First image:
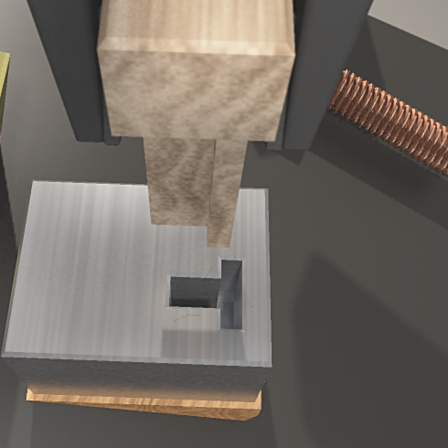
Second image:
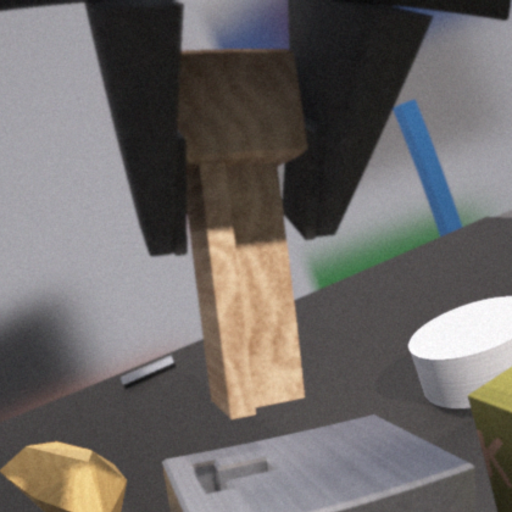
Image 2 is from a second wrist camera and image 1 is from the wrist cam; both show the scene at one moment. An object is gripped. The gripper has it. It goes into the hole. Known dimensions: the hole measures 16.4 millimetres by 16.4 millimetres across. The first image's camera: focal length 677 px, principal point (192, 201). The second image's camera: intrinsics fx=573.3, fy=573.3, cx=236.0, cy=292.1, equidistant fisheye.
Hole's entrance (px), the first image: (206, 291)
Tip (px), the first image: (190, 210)
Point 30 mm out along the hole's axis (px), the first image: (212, 234)
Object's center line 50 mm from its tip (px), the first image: (195, 58)
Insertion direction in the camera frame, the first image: [-0.02, 0.47, 0.88]
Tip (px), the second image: (260, 401)
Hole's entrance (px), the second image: (236, 470)
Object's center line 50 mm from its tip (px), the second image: (228, 146)
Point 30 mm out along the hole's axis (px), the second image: (219, 338)
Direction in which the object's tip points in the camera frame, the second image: [0.12, 0.99, 0.07]
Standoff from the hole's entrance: 18.0 mm
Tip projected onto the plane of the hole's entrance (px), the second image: (269, 484)
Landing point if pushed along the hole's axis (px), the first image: (189, 246)
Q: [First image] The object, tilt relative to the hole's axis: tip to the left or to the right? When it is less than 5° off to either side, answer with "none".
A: none
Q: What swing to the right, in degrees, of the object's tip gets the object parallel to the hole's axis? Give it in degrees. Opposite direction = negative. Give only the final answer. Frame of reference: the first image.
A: 0
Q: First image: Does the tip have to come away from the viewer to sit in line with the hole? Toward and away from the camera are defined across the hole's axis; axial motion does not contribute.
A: No
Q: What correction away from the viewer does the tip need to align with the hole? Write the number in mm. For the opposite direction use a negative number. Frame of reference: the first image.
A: -10.8
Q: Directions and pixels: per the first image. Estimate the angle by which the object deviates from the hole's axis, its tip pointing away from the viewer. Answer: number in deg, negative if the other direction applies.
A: +1
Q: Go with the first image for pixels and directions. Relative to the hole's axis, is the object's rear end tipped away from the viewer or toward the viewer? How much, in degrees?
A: Toward, 1°
